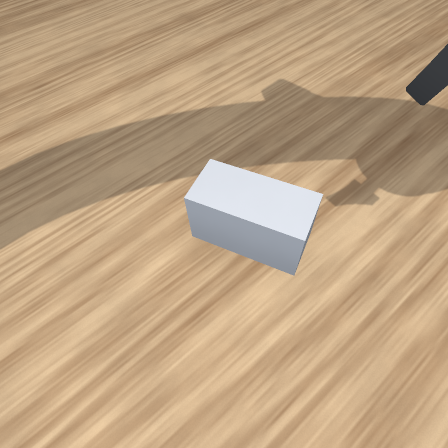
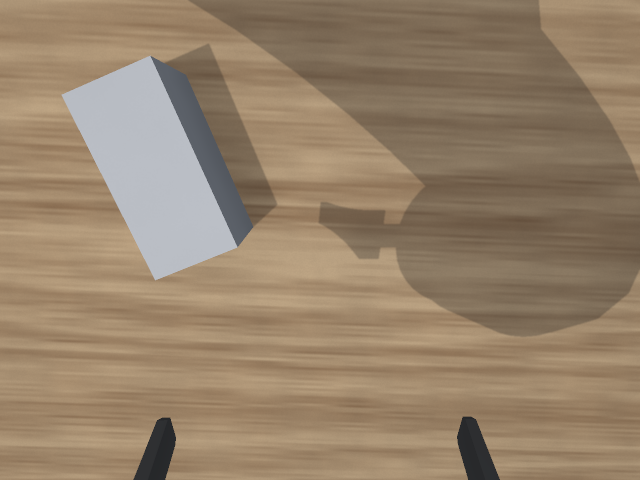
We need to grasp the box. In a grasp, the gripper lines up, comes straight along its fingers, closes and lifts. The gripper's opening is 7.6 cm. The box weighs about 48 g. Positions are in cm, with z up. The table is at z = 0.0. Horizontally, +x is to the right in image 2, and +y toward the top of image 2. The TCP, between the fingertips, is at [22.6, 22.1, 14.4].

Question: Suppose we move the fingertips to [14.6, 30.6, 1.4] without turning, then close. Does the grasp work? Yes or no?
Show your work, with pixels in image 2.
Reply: Open fingertips: [85, 121] and [233, 121]
Their height above the table: 1.4 cm
Way in: clear.
The fingers overlap it by 4.2 cm from their tips.
Width at the pads: 5.4 cm
Once gripped, the pads press on it about 10° from head-on.
Weight: about 48 g
Center of mass: [171, 170]
The pads can hold that.
Answer: Yes

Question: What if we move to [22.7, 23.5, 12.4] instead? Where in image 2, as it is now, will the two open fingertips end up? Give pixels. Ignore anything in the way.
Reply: [194, 342] and [444, 341]

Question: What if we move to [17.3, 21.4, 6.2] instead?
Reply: [115, 325] and [284, 324]

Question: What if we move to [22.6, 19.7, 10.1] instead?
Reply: [214, 411] and [418, 411]
